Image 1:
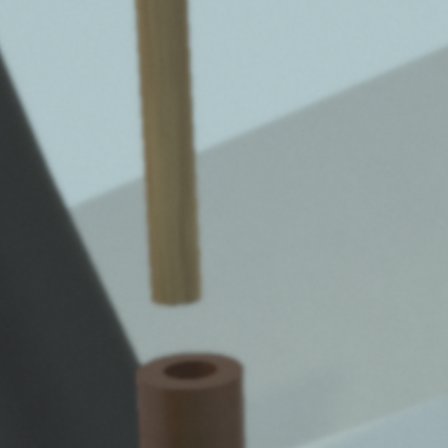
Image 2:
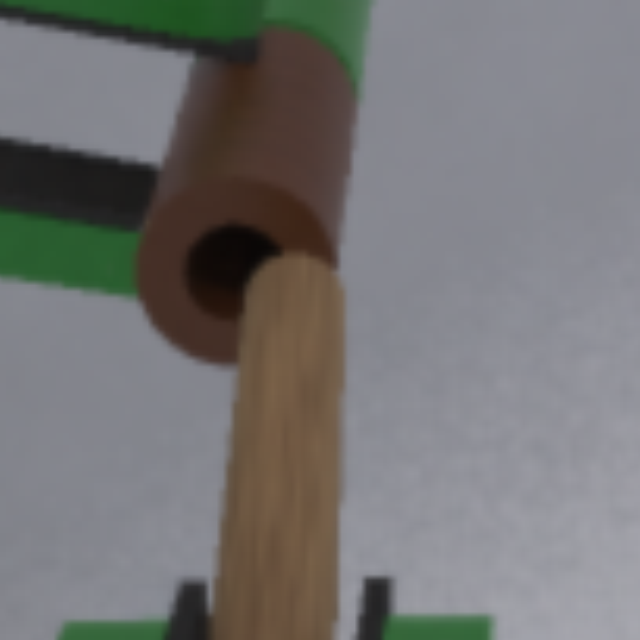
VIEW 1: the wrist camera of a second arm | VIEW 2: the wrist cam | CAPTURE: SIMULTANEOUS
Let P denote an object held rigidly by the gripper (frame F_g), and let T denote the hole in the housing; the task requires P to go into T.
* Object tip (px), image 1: (176, 299)
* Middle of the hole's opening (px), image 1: (190, 370)
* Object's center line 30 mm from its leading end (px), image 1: (161, 6)
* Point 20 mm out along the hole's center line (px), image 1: (183, 178)
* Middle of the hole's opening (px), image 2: (235, 272)
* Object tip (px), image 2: (295, 302)
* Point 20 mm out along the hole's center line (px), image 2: (204, 417)
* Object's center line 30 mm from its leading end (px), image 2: (279, 542)
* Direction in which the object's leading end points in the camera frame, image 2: [-0.07, -0.21, 0.98]
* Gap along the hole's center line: 6.6 mm
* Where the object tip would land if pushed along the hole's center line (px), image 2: (302, 258)
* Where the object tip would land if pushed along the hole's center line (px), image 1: (179, 358)
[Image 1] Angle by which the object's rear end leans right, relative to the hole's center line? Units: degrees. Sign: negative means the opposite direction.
-1
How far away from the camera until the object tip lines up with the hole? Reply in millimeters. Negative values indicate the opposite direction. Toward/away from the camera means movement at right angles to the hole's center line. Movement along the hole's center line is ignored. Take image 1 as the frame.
-3.5
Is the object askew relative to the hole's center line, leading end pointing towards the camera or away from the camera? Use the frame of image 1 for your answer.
Towards
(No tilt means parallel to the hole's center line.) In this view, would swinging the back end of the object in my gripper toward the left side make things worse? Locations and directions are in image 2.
No
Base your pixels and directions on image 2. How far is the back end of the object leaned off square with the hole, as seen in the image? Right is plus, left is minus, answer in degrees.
2°
